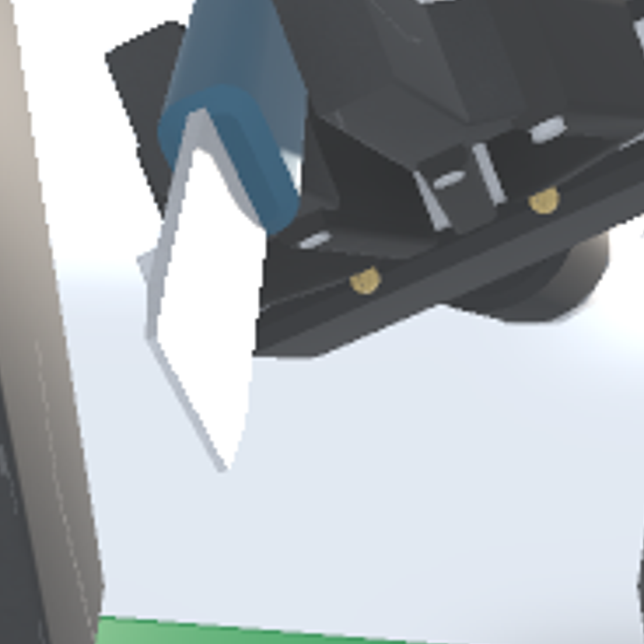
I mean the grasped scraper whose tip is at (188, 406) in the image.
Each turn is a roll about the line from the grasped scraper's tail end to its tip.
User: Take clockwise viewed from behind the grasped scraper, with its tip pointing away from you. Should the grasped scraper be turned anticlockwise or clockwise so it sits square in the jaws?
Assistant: clockwise
